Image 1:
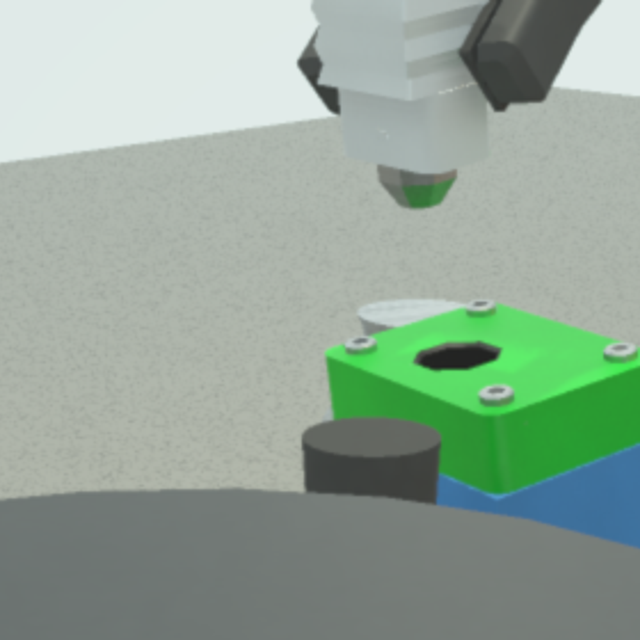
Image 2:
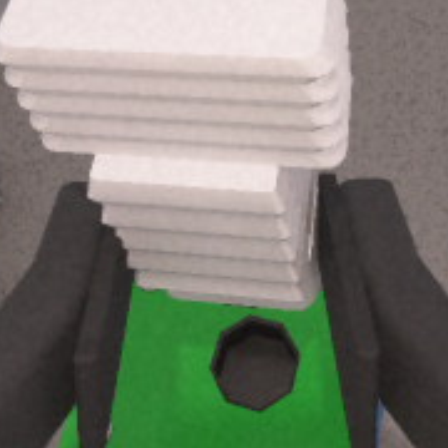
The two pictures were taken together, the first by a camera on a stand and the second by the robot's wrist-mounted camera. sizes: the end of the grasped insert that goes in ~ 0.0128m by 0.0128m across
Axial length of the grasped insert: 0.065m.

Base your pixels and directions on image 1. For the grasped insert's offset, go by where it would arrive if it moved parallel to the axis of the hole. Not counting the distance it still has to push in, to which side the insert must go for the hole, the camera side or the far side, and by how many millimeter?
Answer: To the far side, 2.0 mm.
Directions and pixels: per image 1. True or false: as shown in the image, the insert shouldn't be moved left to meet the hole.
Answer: True
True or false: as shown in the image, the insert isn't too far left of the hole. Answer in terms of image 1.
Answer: False
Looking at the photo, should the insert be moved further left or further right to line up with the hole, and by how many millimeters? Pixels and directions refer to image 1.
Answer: Further right, 3.7 mm
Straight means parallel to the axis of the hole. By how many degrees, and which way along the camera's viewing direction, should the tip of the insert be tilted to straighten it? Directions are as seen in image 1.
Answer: 2° toward the camera
